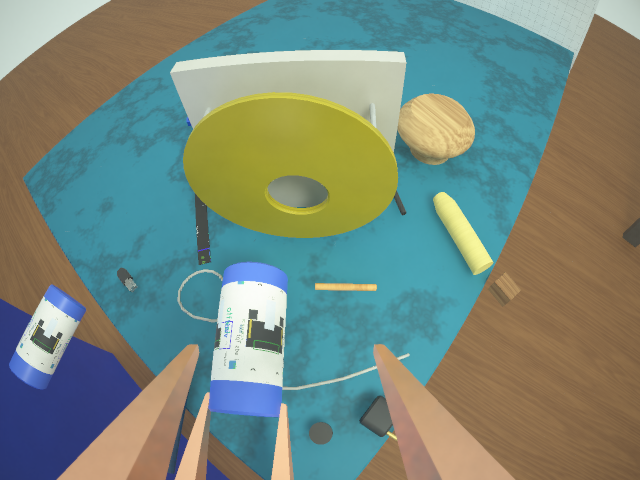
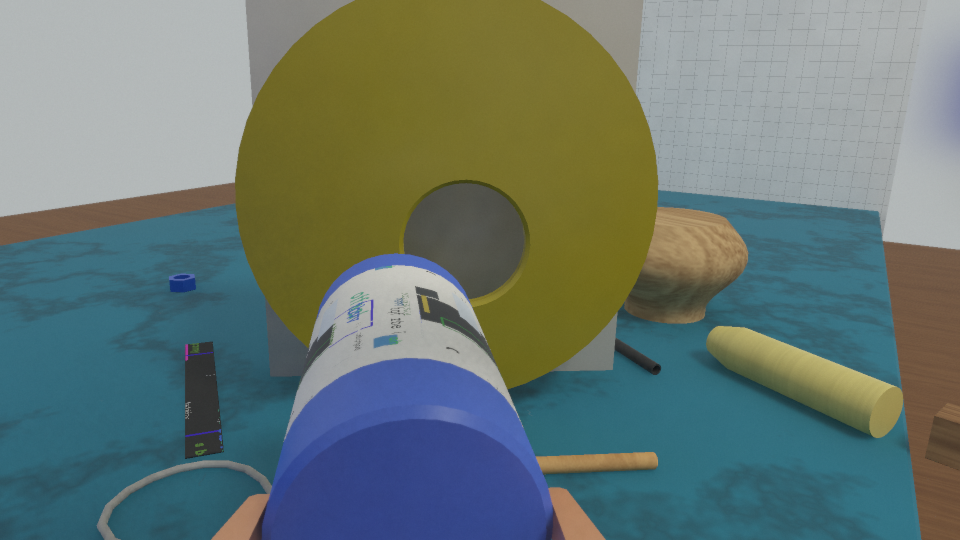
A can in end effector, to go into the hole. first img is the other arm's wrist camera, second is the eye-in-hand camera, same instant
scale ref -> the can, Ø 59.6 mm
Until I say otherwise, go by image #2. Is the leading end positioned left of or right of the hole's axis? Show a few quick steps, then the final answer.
Leading end at (396, 328), hole at (465, 245)
Gap along the axis ≈ 80.5 mm
Pushed straight in, it lands at (399, 270)
Its miss has a component of 65.8 px left
Scale that way ≈ 2.02 px/mm
Offset = 65.8 / 2.02 = 32.6 mm
Answer: Left
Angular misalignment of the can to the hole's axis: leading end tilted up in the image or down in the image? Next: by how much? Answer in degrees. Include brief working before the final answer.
Leading end at (396, 328)
50 mm back along its center line: (400, 383)
If it were straight, that would be at (392, 385)
The difference has a component of 1.4 px up in the image
At about 2.95 px/mm, that's 1.4 / 2.95 = 0.5 mm
Its back end leans asin(0.5 / 50) = 1° that way, so its leading end points down in the image
Answer: 1 degree down
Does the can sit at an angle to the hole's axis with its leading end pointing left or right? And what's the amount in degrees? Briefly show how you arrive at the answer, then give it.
Leading end at (396, 328)
50 mm back along its center line: (400, 383)
If it were straight, that would be at (392, 385)
The difference has a component of 7.8 px right
At about 3.24 px/mm, that's 7.8 / 3.24 = 2.4 mm
Its back end leans asin(2.4 / 50) = 3° that way, so its leading end points left
Answer: 3 degrees left
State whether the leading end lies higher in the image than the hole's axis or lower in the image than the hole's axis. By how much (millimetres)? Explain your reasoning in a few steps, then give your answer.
Leading end at (396, 328), hole at (465, 245)
Gap along the axis ≈ 80.5 mm
Pushed straight in, it lands at (399, 270)
Its miss has a component of 23.6 px down in the image
Scale that way ≈ 1.95 px/mm
Offset = 23.6 / 1.95 = 12.1 mm
Answer: 12.1 mm lower
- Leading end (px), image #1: (255, 275)
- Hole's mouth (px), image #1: (297, 196)
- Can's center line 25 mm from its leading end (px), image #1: (253, 300)
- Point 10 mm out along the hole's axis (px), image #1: (296, 204)
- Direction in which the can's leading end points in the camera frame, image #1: [0.01, -0.86, 0.51]
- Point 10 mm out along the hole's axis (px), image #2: (466, 250)
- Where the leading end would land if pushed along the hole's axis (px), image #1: (267, 203)
